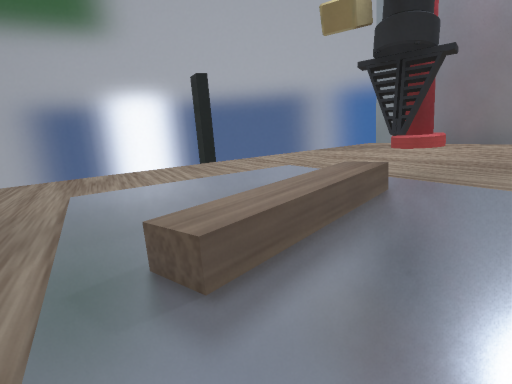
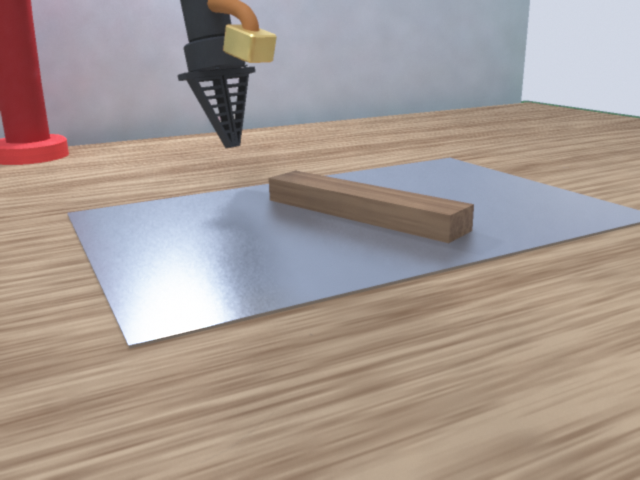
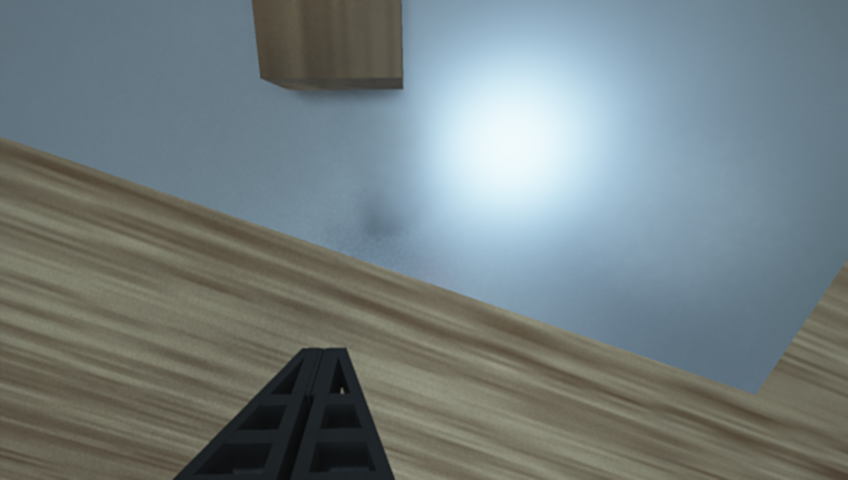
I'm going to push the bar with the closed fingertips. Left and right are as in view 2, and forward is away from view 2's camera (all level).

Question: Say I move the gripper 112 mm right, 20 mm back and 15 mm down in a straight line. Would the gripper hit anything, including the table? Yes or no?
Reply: No
